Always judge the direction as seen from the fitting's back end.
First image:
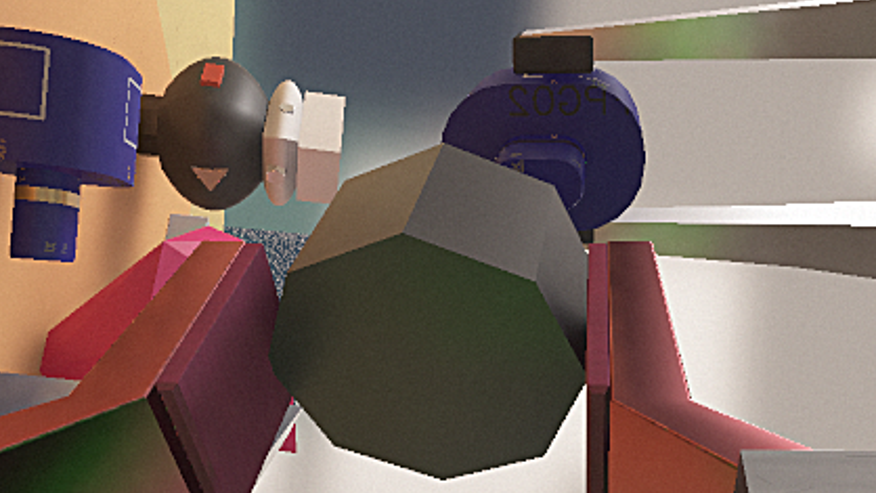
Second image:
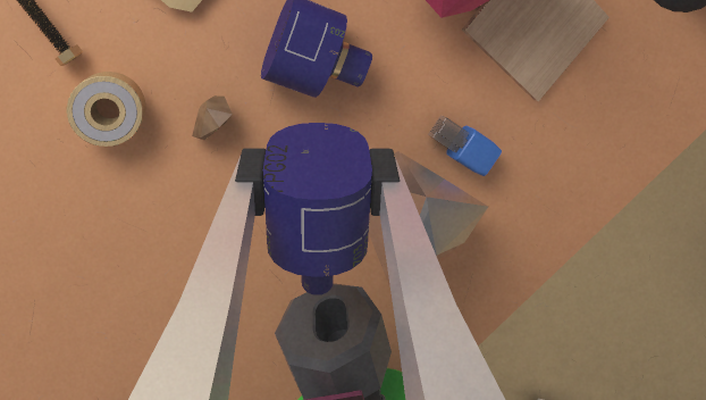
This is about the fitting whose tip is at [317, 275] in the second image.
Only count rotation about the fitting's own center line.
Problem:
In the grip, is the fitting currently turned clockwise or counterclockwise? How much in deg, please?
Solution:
0°
